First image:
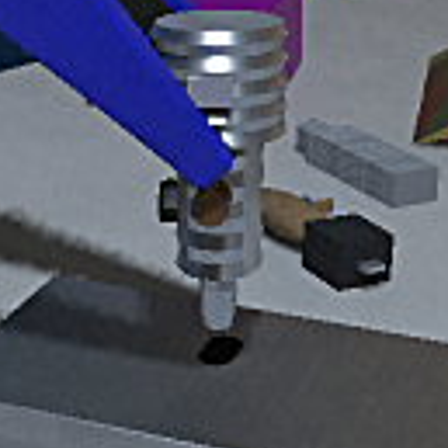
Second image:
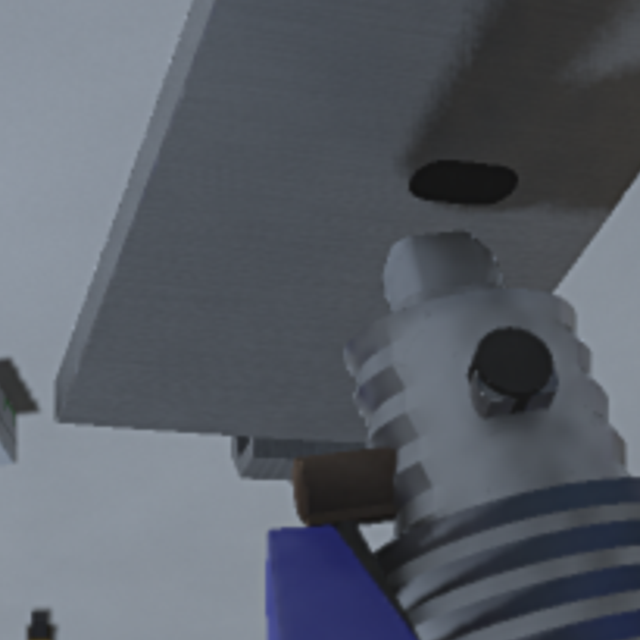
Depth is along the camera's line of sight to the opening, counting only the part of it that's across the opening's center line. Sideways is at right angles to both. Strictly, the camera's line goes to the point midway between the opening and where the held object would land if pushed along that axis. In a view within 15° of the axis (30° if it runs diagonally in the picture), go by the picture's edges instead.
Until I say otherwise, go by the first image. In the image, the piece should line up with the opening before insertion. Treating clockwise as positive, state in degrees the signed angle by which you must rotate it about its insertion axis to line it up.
+12°
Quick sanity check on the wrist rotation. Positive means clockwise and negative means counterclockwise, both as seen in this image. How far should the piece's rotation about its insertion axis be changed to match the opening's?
12°
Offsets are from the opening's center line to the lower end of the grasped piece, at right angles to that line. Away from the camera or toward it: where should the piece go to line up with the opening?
Away from it
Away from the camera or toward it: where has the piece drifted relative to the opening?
Toward it
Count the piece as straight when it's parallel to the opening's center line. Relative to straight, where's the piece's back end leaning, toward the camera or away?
It's leaning away from the camera.
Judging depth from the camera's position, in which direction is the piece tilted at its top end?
Away from the camera's position
